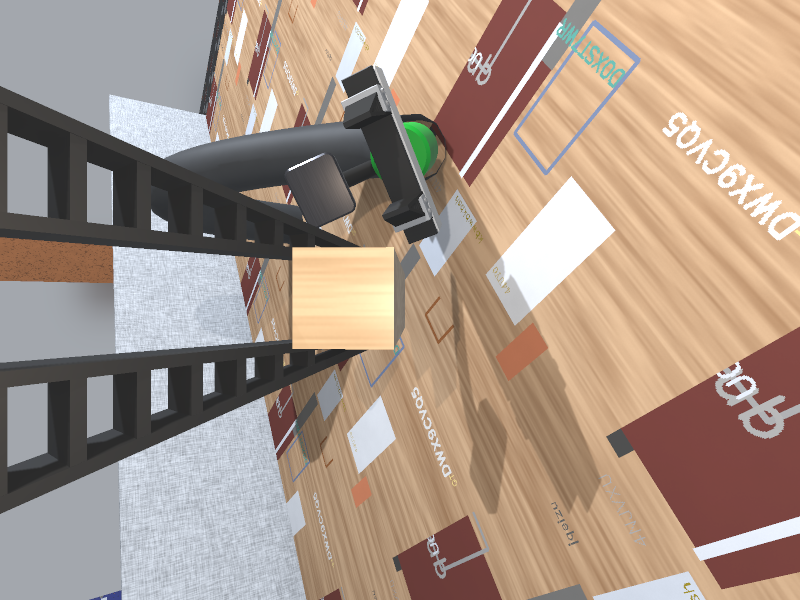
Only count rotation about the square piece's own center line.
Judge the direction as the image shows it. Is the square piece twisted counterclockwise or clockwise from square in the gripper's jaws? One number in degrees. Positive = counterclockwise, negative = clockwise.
0
